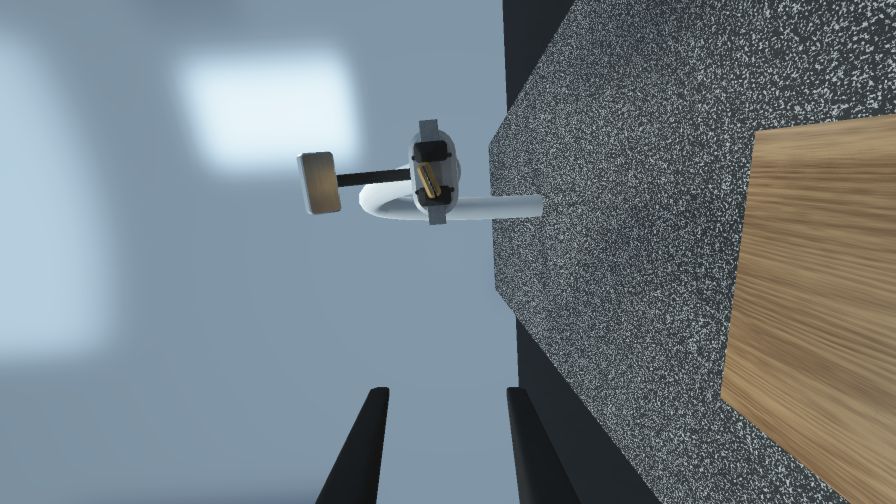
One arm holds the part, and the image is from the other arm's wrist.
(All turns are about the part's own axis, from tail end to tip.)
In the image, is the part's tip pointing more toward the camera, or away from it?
toward
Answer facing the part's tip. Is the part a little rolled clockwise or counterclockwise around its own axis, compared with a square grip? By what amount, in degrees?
counterclockwise, 18 deg
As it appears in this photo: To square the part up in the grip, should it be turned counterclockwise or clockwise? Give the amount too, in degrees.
clockwise, 18 deg
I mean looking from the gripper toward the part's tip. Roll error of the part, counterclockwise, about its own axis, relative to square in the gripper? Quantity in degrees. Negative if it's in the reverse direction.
-18
